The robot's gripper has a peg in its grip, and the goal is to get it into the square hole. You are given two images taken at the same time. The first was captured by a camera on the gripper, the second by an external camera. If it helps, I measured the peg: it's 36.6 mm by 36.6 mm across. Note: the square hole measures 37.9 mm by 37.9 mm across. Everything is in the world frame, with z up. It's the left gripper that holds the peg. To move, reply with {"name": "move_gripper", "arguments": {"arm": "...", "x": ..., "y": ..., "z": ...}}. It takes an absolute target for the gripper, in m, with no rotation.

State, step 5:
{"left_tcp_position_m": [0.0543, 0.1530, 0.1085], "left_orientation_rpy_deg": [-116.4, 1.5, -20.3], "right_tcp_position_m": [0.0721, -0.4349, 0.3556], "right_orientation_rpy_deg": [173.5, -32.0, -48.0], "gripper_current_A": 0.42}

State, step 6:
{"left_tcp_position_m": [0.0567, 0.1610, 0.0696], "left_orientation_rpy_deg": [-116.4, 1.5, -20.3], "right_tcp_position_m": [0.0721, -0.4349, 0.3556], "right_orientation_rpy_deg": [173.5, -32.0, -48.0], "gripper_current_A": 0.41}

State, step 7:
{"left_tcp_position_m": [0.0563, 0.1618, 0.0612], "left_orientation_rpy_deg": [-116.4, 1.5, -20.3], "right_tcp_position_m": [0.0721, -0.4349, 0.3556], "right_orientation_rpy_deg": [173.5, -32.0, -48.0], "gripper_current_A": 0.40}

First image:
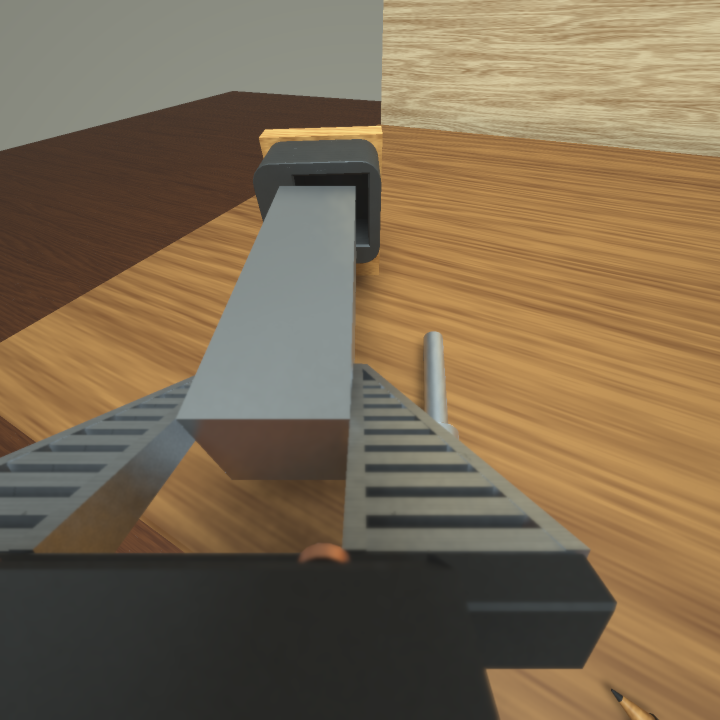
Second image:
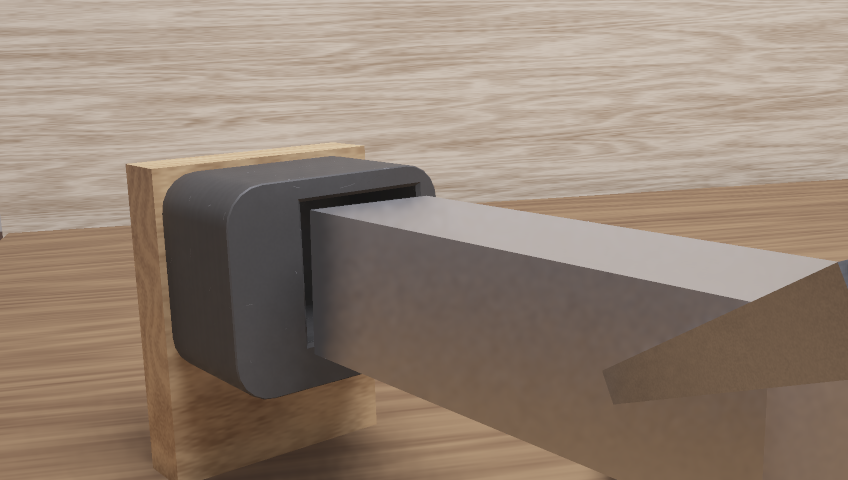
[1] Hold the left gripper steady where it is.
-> {"name": "move_gripper", "arguments": {"arm": "left", "x": 0.0563, "y": 0.1618, "z": 0.0612}}
